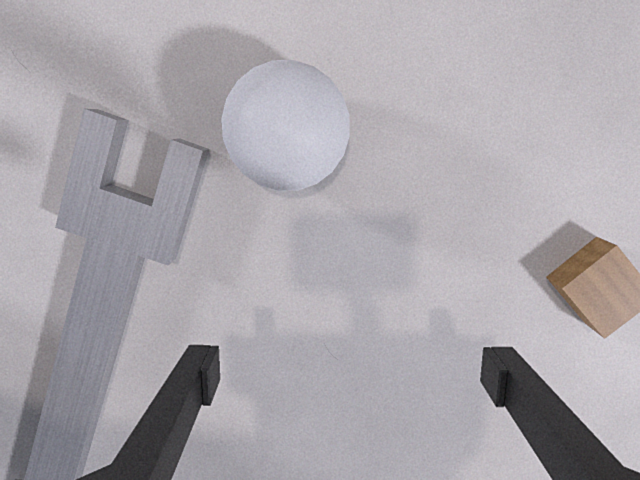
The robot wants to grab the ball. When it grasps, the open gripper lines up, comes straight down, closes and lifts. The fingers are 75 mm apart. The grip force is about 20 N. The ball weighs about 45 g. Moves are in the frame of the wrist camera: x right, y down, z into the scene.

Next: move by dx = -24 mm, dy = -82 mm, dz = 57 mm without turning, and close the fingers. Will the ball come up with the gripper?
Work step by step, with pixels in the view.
Open fingertips: [187, 121] and [375, 123]
Their height above the table: 32 mm
Way in: clear.
The fingers overlap it by 20 mm from their tips.
Width at the pads: 49 mm
Once gripped, the pads press on it about 10° from head-on.
Weight: about 45 g
Center of mass: [286, 127], 2 mm horizontally from the middle of where it's gripped
The pads can hold that.
Answer: Yes
